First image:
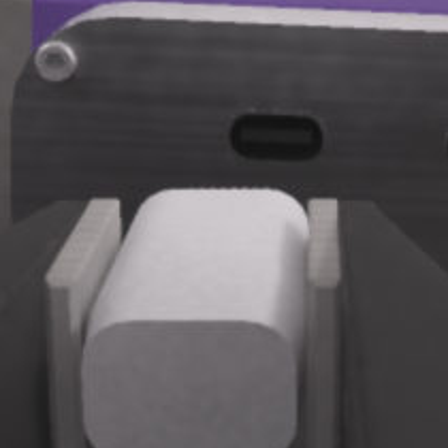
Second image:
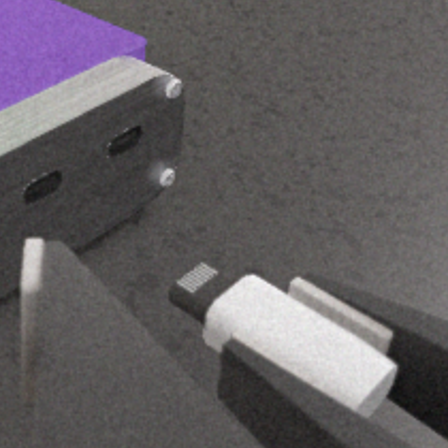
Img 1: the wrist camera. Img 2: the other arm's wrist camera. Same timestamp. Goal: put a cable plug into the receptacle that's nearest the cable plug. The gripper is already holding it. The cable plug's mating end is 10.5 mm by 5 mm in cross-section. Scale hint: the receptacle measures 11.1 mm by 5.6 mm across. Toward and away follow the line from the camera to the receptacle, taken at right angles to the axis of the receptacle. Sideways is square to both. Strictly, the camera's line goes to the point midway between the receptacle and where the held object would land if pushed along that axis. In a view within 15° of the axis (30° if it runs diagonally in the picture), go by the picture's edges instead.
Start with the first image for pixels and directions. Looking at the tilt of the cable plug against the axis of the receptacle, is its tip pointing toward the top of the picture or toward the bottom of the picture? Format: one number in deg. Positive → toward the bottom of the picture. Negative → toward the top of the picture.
0.1
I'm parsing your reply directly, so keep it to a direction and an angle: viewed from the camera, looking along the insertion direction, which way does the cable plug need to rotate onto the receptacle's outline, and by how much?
clockwise 2.6°
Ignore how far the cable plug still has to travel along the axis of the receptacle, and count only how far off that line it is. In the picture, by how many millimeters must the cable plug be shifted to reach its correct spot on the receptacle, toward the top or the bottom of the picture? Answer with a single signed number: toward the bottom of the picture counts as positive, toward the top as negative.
+3 mm
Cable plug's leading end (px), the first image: (229, 215)
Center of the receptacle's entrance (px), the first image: (276, 137)
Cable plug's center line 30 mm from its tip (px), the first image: (199, 352)
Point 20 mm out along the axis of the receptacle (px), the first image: (270, 182)
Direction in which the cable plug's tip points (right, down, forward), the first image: [0.00, -0.23, 0.97]
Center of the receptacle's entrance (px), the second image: (43, 187)
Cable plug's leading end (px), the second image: (186, 281)
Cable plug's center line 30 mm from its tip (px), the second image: (335, 377)
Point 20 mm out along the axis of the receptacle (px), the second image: (107, 229)
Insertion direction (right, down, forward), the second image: [-0.66, -0.44, 0.61]
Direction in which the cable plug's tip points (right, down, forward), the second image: [-0.66, -0.44, 0.61]
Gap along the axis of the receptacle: 43 mm
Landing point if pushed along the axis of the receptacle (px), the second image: (32, 181)
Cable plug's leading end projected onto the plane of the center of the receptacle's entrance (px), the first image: (253, 110)
